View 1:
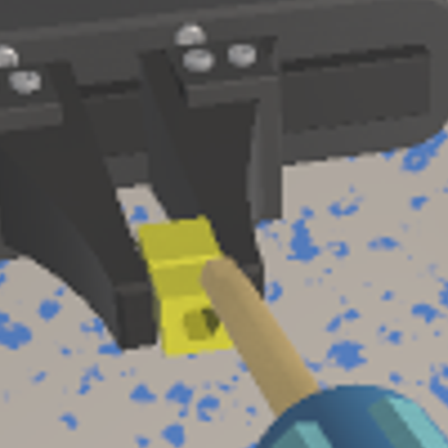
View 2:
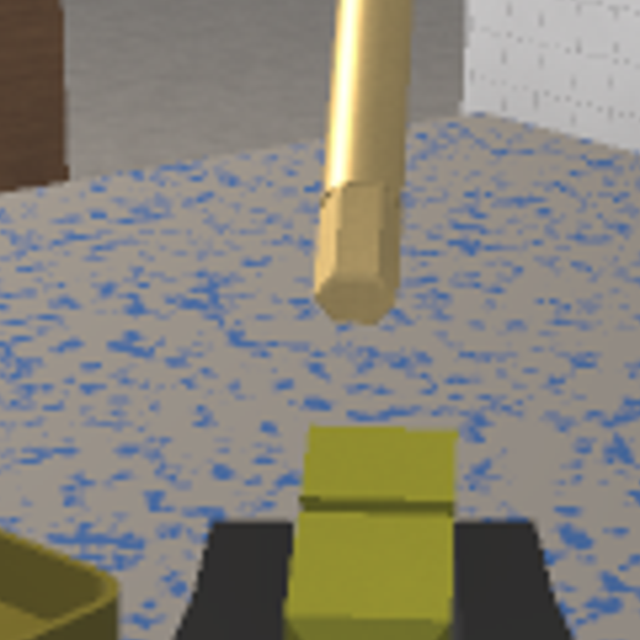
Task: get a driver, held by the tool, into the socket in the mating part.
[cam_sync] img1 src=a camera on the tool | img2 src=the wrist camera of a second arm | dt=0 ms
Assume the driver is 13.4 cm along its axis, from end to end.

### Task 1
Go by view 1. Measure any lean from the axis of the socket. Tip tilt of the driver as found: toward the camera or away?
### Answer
As found, the tip is tilted 13.9° away from the camera.

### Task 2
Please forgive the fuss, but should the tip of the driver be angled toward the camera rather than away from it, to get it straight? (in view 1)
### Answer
Yes

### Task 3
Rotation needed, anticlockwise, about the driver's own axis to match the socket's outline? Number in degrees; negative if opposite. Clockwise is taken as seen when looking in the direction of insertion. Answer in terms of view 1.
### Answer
-1.6

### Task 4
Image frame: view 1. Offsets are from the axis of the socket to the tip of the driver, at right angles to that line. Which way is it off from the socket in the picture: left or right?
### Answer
Right

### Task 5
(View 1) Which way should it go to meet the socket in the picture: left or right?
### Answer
Left

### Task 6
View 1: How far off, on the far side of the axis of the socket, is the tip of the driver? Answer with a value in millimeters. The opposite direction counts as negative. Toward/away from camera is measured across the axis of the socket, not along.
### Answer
-11

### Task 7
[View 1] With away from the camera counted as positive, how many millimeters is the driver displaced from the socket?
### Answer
-11 mm
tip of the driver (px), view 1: (220, 276)
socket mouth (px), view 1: (199, 323)
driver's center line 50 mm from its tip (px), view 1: (293, 395)
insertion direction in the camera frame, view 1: [-0.29, -0.67, 0.69]
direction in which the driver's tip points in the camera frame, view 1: [-0.29, -0.47, 0.83]
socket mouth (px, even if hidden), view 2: (382, 481)
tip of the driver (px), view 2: (355, 302)
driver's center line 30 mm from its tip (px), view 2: (372, 44)
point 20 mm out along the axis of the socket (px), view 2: (393, 339)
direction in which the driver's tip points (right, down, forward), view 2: [-0.05, 0.82, -0.57]
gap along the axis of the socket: 7 mm
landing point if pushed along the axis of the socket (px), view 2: (349, 350)
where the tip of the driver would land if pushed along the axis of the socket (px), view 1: (211, 252)

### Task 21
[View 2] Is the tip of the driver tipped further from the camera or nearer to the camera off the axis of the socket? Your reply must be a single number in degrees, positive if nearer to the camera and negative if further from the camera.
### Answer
-14.2

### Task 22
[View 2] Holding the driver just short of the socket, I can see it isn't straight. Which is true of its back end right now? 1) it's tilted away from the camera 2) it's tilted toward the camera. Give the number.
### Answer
2
